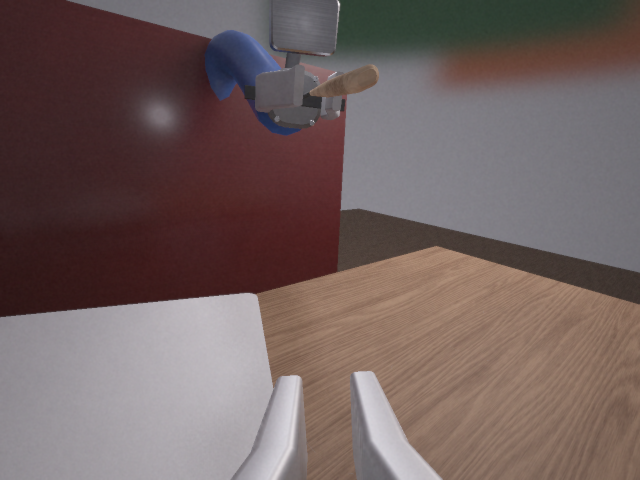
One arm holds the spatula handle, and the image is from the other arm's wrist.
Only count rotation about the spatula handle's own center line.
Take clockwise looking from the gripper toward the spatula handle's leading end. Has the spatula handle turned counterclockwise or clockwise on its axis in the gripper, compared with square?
clockwise
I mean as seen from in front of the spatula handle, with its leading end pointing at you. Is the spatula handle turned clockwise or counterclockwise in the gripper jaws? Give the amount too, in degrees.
counterclockwise, 29 degrees
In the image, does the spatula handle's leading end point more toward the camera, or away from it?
toward
